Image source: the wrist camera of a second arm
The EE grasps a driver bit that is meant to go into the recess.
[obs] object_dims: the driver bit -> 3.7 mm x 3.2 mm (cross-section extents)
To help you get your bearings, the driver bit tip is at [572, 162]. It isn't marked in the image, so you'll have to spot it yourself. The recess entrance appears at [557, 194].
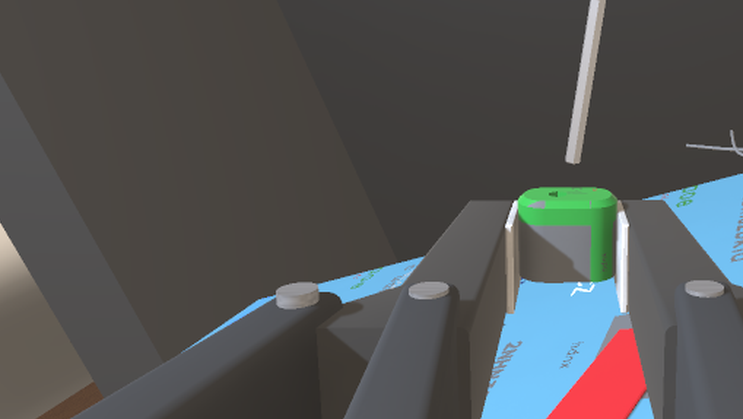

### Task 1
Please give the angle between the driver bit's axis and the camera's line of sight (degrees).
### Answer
76
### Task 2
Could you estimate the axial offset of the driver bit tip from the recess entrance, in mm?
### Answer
0
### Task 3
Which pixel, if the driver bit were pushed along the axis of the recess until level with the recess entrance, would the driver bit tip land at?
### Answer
[572, 163]
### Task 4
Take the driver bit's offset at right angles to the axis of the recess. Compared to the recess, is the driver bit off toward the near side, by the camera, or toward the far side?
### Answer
Toward the far side, 26 mm.
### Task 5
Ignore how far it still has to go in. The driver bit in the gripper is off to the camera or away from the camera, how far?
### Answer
Away from the camera, 26 mm.
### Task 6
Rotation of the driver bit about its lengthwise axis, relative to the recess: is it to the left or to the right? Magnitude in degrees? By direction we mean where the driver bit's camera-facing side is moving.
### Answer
Can't tell exactly from this view: somewhere between 16° left and 27° right. I'd look again from closer, or from another side.
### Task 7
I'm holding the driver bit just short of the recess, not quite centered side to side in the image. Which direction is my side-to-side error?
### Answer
Rightward.
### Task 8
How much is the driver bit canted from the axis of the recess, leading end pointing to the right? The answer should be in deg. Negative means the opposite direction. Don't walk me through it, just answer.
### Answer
-9
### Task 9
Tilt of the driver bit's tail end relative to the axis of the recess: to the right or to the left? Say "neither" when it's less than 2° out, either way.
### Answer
right
